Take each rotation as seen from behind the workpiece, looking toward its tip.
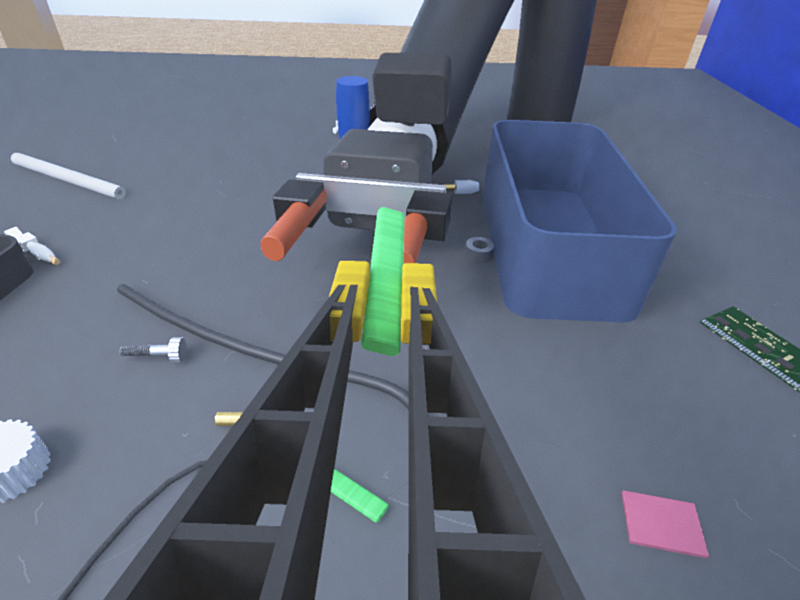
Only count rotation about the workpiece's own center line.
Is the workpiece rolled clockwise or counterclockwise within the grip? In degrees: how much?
15° clockwise
